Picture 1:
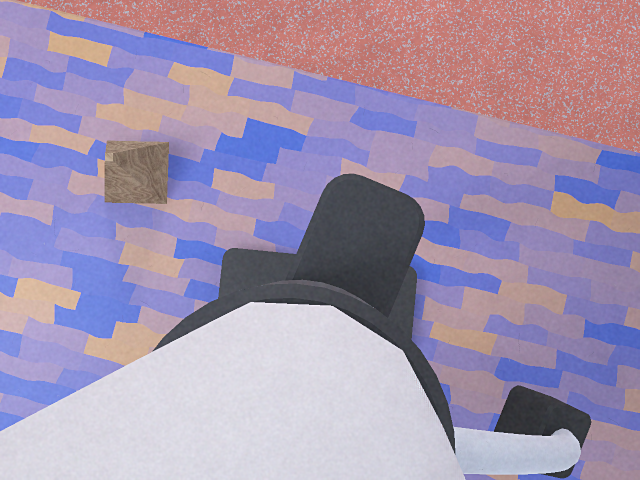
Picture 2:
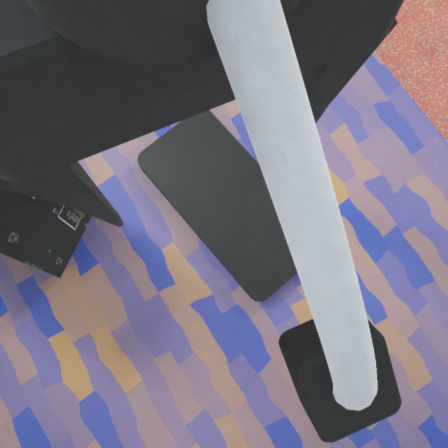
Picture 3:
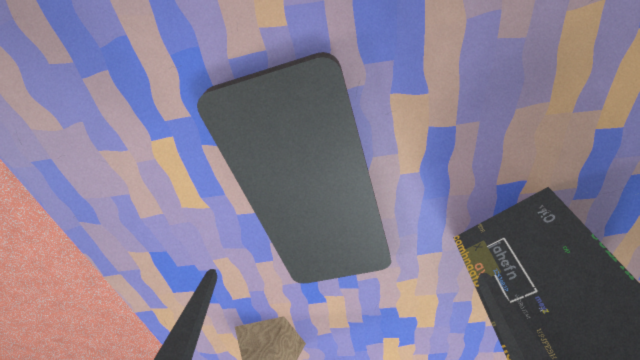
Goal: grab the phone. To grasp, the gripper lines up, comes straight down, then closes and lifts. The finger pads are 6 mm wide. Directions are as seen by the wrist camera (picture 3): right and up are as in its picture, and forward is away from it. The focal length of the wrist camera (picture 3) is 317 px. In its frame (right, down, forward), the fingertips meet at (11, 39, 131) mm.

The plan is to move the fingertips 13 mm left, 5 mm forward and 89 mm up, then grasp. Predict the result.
A finger catches its edge, and pushes it aside.

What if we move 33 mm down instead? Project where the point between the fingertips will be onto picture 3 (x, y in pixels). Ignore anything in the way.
(347, 355)

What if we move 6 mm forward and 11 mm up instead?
(345, 245)

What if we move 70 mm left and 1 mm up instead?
(178, 271)

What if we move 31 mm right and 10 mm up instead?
(421, 249)

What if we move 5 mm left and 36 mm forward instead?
(330, 254)

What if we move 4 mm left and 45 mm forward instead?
(332, 250)

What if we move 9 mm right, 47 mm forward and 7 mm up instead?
(356, 236)
